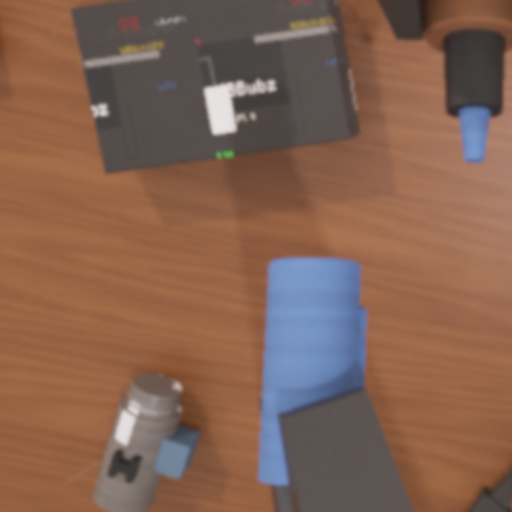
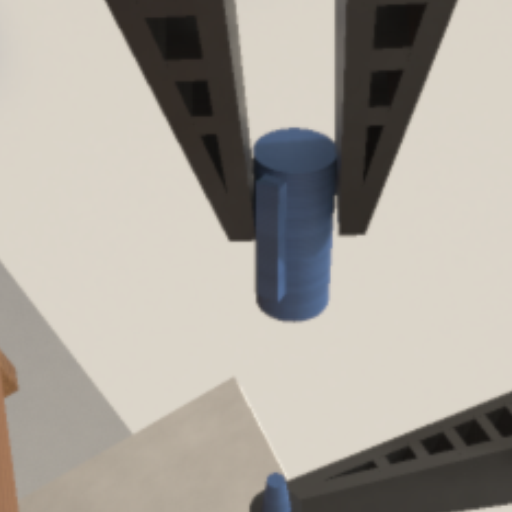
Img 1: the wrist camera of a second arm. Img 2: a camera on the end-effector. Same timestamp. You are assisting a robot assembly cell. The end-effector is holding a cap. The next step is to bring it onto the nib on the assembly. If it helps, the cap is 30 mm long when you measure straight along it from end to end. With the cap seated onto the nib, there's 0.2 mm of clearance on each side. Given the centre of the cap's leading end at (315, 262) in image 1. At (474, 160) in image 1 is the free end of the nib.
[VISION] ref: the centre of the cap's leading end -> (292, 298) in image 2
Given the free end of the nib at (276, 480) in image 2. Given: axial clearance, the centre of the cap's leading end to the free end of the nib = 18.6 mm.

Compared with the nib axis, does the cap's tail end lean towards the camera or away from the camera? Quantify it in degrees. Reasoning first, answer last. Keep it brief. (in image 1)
If it were straight, the cap would be seen about 84° from end-on
It's seen about 84° from end-on
Its tail end leans 84 - 84 = 0°
Answer: 0°

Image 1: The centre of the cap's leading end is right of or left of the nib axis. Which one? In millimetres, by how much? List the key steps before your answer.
Leading end at (315, 262), nib at (474, 160)
Gap along the axis ≈ 18.6 mm
Pushed straight on, it lands at (320, 140)
Its miss has a component of 154.0 px left
Scale that way ≈ 6.27 px/mm
Offset = 154.0 / 6.27 = 24.6 mm
Answer: Left, 24.6 mm

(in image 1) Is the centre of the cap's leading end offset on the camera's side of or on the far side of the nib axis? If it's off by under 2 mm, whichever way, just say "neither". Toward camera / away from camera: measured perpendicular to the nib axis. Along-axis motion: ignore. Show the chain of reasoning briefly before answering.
Image 1: leading end at (315, 262), nib at (474, 160)
Image 2: leading end at (292, 298), nib at (276, 480)
Let g be the gap along the axis, d the offset away from image 1's camera, and s the offset to the right in image 1
s ≈ -24.6 mm
In image 1 it looks 15.0 mm out along the axis: 0.97 g + 0.23 d + 0.02 s = 15.0
In image 2 it looks 2.8 mm across the axis (right is positive): -0.95 d + 0.31 s = 2.8
Solving: g = 18.6 mm, d = -11.0 mm
Answer: Camera's side
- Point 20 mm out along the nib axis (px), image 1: (474, 280)
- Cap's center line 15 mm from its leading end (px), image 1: (311, 366)
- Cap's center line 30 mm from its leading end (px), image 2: (295, 151)
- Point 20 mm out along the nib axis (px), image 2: (276, 402)
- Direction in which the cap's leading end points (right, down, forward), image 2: [-0.02, 0.69, 0.73]
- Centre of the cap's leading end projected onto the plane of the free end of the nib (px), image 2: (290, 371)
